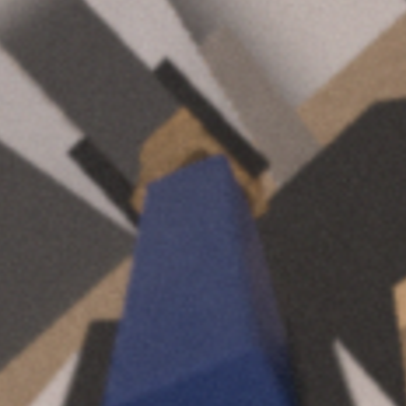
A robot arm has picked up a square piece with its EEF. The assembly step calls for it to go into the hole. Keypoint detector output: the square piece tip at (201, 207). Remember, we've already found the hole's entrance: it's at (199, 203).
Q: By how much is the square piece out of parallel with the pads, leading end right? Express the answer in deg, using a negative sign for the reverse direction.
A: -1

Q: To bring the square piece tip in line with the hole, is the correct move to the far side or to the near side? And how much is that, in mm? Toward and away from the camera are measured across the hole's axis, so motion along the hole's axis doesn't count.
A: 2.1 mm to the far side

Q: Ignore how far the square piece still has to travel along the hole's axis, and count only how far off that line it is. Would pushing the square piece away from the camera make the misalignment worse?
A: No

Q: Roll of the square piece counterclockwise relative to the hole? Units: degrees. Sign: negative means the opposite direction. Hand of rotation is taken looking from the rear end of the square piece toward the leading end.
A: -21

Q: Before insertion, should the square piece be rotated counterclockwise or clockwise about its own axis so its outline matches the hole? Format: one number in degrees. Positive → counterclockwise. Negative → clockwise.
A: +21

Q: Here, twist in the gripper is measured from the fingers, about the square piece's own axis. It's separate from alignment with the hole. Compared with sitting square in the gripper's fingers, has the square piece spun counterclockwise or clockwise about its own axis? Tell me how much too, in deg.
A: 21 degrees counterclockwise
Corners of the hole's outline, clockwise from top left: (138, 202), (201, 143), (261, 205), (198, 262)
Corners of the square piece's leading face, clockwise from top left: (146, 185), (223, 153), (255, 228), (179, 260)
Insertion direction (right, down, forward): [0.05, -0.11, 0.99]
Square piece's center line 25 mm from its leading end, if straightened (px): (200, 242)
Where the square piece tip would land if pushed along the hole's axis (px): (201, 195)
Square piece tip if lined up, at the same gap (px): (199, 216)
